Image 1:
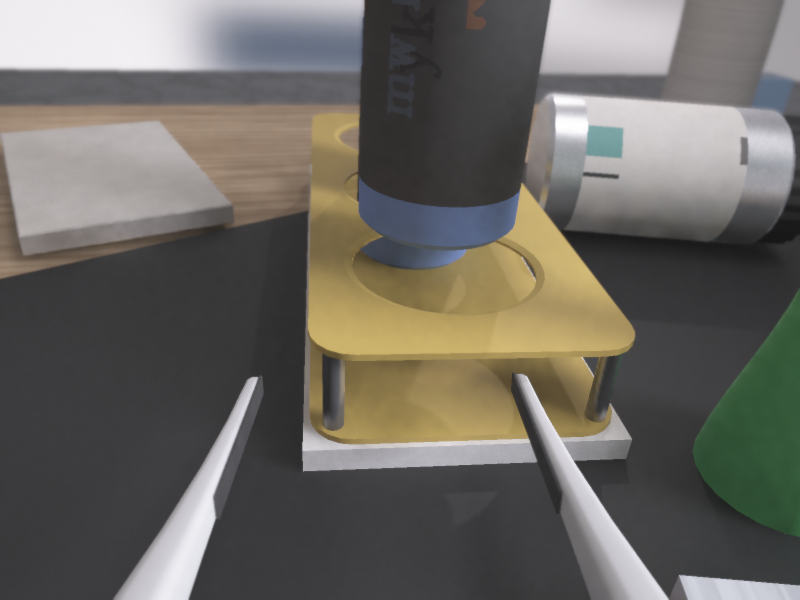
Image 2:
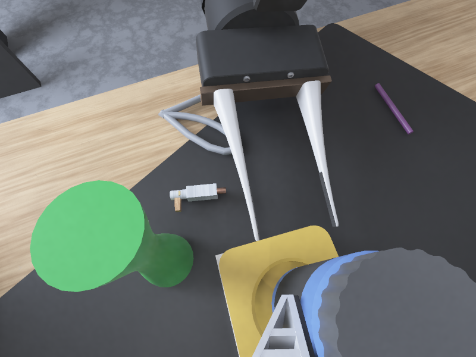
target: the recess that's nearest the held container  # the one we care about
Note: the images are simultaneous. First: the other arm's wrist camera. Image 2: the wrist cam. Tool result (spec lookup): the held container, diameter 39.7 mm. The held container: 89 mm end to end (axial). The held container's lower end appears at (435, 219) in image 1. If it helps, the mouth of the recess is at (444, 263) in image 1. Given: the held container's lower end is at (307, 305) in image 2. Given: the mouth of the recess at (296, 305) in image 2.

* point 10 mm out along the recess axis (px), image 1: (447, 228)
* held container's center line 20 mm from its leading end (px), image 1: (443, 142)
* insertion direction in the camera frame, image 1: [-0.06, 0.86, 0.51]
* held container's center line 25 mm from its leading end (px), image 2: (323, 310)
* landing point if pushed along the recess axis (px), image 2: (302, 303)
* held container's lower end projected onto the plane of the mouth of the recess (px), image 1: (431, 262)
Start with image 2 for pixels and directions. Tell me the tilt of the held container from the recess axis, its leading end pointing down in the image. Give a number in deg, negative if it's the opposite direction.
0
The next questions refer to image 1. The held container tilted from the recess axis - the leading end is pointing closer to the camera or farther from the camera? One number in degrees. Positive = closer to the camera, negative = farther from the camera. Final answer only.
0
